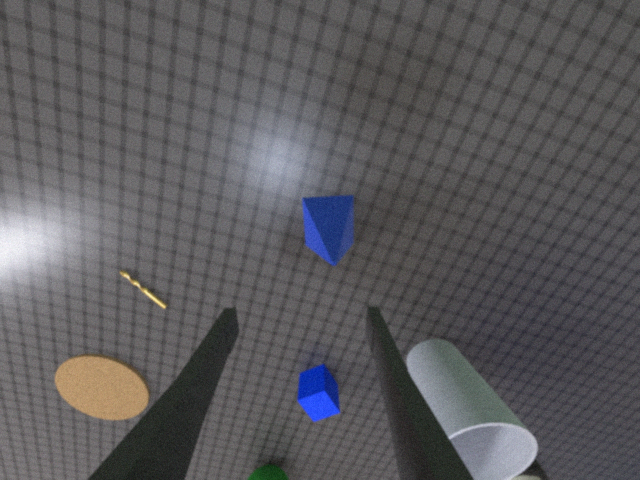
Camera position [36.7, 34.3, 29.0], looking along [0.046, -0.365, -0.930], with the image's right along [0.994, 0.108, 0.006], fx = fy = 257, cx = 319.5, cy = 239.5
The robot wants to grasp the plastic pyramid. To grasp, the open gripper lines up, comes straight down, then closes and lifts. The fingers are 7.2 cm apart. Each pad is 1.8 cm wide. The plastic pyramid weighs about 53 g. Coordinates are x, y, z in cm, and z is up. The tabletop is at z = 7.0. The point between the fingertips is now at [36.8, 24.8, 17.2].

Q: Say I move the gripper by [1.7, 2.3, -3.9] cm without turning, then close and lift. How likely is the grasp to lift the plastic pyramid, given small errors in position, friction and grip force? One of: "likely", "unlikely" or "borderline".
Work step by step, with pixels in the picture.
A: Open fingertips: [279, 255] and [386, 254]
Their height above the table: 6.3 cm
Way in: clear.
The fingers overlap it by 2.1 cm from their tips.
Width at the pads: 1.2 cm
Once gripped, the pads press on it about 15° from head-on.
Weight: about 53 g
Center of mass: [329, 229], 0.1 cm horizontally from the middle of where it's gripped
The pads can hold that.
Answer: likely

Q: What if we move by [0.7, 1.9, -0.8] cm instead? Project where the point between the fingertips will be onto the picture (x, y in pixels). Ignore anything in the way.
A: [318, 283]

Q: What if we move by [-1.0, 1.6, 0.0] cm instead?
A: [286, 293]

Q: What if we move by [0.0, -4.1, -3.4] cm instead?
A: [300, 333]

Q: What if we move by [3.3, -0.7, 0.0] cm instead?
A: [357, 334]

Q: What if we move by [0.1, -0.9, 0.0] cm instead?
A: [303, 331]

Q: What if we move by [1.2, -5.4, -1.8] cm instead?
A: [314, 365]

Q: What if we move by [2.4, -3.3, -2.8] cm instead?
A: [333, 333]

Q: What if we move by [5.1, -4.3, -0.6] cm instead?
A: [374, 372]
